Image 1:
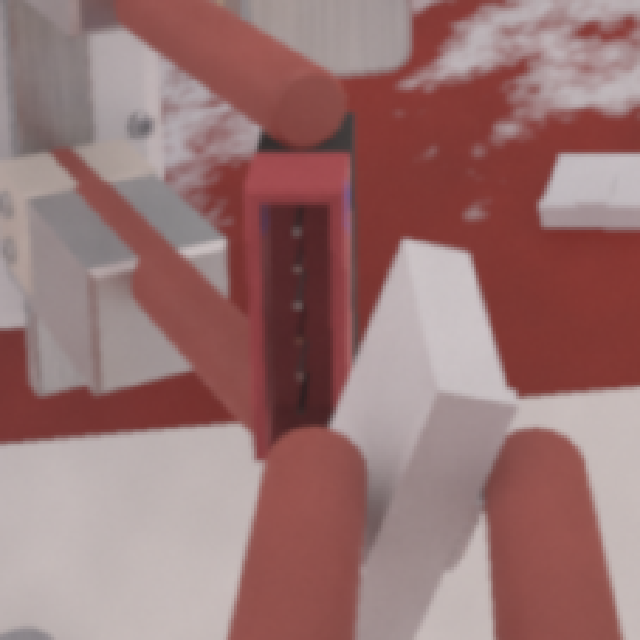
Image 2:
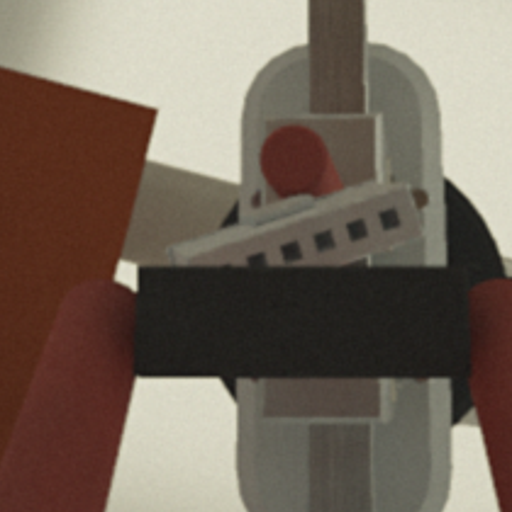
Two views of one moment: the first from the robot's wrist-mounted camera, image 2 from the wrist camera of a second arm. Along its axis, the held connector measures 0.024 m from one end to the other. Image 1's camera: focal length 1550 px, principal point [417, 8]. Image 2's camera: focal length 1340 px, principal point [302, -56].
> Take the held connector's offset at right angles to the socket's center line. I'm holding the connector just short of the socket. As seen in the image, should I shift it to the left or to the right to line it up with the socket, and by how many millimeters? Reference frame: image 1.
To the left, 9.7 mm
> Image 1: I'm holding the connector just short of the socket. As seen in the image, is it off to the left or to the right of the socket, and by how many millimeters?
To the right, 9.7 mm
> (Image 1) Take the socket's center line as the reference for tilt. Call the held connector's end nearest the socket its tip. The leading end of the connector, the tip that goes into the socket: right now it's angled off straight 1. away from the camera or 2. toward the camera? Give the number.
2
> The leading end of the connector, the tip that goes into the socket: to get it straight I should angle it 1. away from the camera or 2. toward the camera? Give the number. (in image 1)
1
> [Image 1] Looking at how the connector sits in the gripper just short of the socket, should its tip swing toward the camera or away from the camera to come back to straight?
Its tip should swing 9° away from the camera.
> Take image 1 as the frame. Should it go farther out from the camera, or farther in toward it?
Farther out from the camera, 1.8 mm.
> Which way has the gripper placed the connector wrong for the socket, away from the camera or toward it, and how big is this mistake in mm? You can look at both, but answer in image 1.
Toward the camera, 1.8 mm.
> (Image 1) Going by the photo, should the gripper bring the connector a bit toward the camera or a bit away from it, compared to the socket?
A bit away from the camera, 1.8 mm.
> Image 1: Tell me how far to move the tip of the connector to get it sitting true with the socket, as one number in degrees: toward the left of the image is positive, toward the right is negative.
-9°
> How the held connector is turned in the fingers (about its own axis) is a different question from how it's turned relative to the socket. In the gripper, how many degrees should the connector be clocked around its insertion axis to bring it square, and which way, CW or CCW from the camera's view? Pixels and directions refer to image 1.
19° CCW
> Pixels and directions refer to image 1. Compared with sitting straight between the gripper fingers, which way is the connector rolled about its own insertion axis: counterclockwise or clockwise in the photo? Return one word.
clockwise
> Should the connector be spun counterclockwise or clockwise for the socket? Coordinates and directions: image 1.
Counterclockwise
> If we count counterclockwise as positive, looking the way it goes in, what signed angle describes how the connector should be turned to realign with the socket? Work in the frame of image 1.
18°
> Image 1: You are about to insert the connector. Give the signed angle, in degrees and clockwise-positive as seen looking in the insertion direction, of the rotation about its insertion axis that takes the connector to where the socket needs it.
-18°
